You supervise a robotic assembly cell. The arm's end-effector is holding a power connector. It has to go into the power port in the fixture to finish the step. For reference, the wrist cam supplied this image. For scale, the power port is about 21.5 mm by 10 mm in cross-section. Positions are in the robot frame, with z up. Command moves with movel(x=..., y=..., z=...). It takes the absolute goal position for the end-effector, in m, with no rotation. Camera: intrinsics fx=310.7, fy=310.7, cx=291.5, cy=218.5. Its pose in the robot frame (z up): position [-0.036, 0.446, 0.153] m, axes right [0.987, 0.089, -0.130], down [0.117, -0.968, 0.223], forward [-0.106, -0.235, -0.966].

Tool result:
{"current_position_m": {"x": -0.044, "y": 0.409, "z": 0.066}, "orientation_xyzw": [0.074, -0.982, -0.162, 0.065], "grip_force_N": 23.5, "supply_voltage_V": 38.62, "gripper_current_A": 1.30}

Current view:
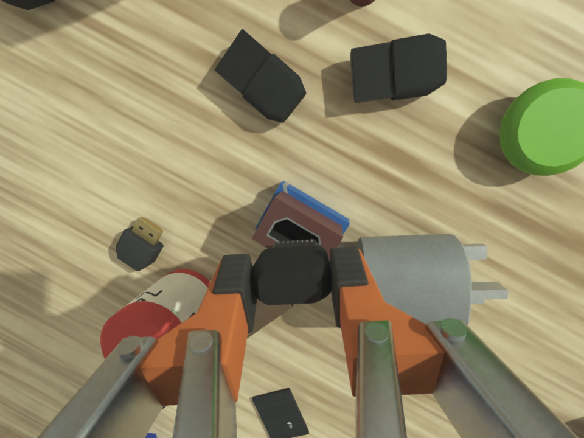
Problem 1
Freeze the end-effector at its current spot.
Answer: movel(x=-0.044, y=0.409, z=0.066)
